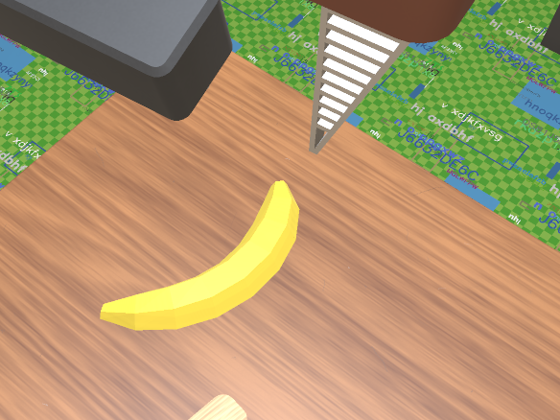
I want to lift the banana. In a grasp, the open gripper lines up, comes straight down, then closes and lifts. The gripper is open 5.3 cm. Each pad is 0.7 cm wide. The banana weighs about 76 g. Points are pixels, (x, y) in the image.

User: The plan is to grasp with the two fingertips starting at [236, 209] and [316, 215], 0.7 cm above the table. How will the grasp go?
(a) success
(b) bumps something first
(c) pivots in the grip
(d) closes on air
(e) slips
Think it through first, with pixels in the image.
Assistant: Way in: clear.
The fingers overlap it by 1.5 cm from their tips.
Width at the pads: 2.6 cm
Once gripped, the pads press on it about 10° from head-on.
Weight: about 76 g
Center of mass: [225, 270], 6.0 cm horizontally from the middle of where it's gripped
The pads can hold that.
Answer: a
